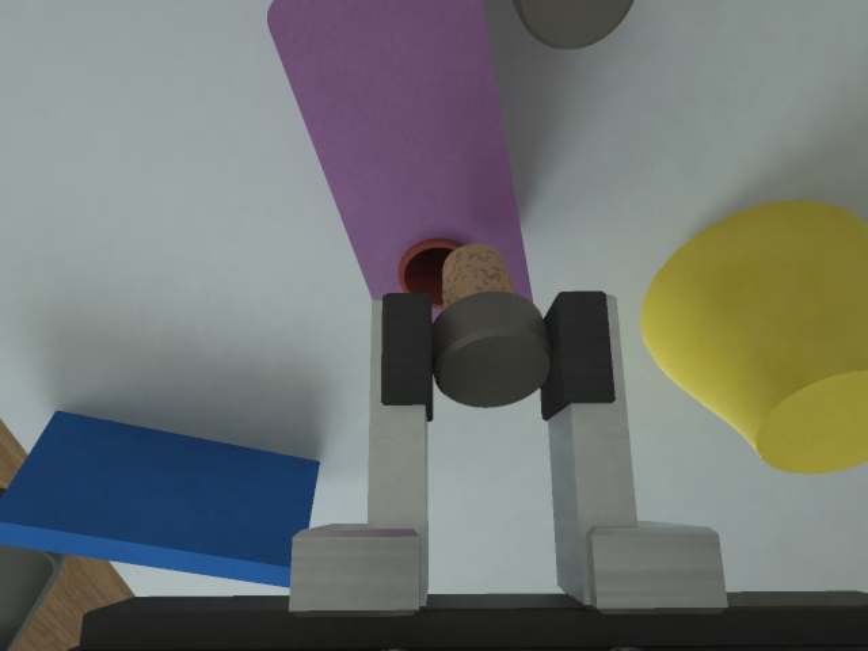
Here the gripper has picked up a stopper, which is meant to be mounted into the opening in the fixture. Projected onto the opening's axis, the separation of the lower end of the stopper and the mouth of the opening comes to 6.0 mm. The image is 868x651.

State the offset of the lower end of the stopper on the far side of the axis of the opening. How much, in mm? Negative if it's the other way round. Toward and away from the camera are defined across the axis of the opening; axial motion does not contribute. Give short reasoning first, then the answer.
Tip at (473, 267), opening at (439, 277)
Gap along the axis ≈ 6.0 mm
Pushed straight in, it lands at (471, 252)
Its miss has a component of 22.8 px to the near side
Scale that way ≈ 3.63 px/mm
Offset = 22.8 / 3.63 = 6.3 mm
=> -6.3
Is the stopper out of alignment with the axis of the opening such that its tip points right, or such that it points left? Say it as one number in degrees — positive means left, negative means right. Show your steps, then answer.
Tip at (473, 267)
30 mm back along its center line: (494, 373)
If it were straight, that would be at (481, 362)
The difference has a component of 13.2 px right
At about 5.51 px/mm, that's 13.2 / 5.51 = 2.4 mm
Its back end leans asin(2.4 / 30) = 5° that way, so its tip points left
=> 5
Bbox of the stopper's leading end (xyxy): [443, 243, 503, 290]
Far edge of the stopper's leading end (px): (473, 290)
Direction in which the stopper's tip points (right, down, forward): [-0.09, -0.71, 0.70]
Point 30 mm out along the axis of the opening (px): (440, 366)
